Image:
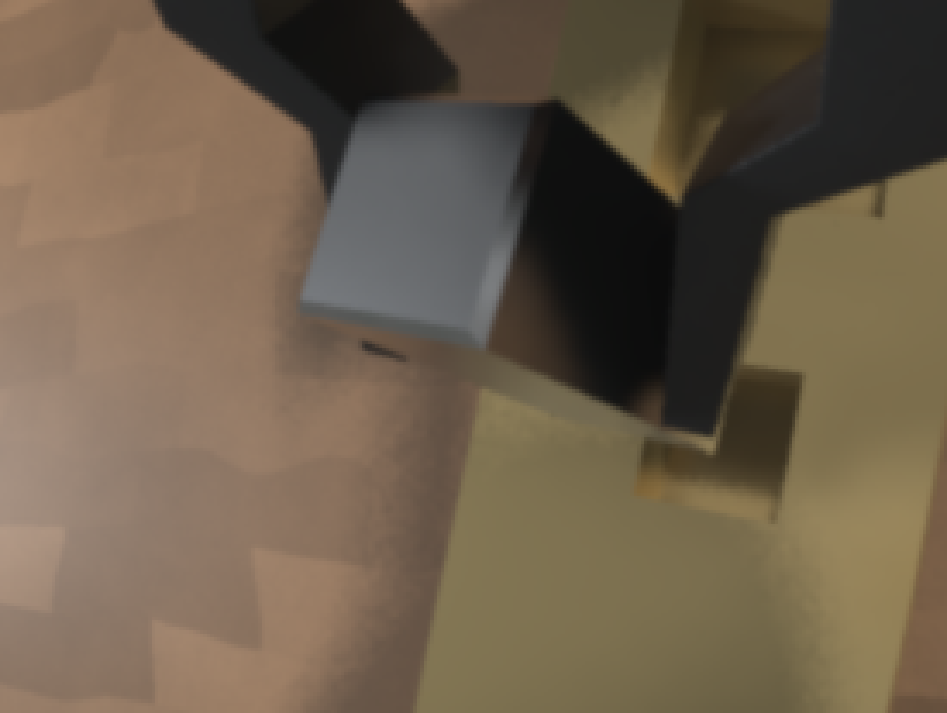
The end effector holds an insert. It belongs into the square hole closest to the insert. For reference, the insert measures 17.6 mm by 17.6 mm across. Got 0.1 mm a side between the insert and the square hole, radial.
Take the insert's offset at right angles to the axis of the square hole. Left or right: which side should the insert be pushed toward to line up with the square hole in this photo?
right

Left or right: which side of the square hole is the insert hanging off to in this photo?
left

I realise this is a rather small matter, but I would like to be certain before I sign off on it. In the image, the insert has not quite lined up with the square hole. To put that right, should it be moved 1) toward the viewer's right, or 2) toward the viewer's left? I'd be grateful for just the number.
1

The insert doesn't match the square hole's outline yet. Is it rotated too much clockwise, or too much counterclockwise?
It's rotated too much clockwise.

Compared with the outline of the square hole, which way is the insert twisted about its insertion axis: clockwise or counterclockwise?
It's twisted clockwise.

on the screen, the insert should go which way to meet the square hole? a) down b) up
a

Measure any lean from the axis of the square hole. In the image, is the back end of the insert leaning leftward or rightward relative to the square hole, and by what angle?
Leftward, 8.5°

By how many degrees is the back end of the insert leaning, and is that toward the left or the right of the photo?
8.5°, toward the left.

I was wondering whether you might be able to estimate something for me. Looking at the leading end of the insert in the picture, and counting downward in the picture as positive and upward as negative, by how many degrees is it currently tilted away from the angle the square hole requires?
+3.4°
